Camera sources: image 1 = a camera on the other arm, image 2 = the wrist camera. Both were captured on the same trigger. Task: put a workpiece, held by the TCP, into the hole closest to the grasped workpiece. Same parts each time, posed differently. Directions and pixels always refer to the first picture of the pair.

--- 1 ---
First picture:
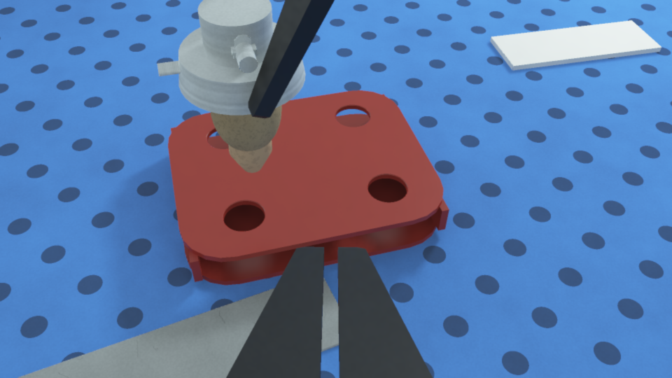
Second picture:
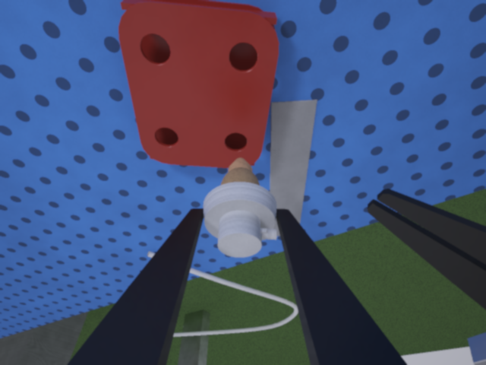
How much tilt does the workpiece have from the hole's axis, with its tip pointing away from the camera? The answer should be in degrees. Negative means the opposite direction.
0
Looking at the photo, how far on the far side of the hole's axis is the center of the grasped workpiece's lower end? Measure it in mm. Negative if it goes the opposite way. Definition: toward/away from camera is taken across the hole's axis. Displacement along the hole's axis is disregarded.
-2.3
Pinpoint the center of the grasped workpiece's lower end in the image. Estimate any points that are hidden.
(252, 166)

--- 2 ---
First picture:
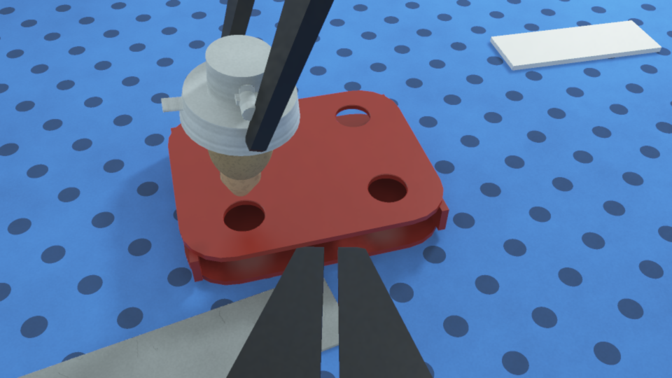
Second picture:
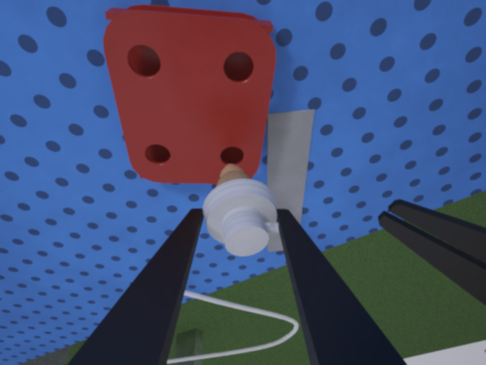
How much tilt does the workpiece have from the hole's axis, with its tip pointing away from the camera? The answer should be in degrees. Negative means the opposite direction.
5
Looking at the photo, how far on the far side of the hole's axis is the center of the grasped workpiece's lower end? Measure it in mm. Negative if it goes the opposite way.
1.8
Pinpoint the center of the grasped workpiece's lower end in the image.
(240, 189)

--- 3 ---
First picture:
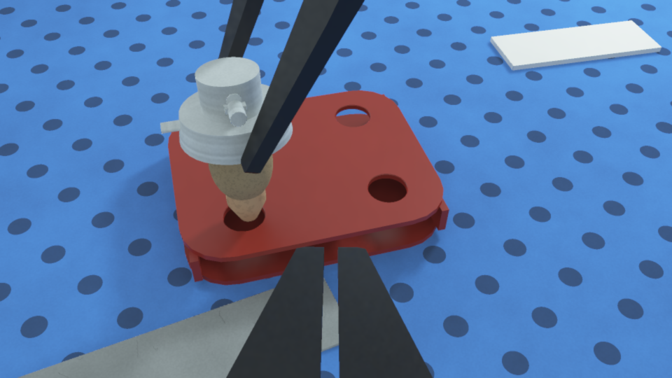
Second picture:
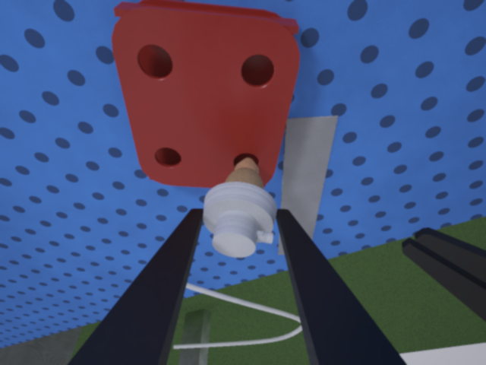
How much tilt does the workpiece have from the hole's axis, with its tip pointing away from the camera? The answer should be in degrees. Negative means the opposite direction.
-7
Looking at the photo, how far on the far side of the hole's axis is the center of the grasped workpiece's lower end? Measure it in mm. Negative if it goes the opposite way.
-1.1
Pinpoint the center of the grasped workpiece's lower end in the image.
(249, 215)
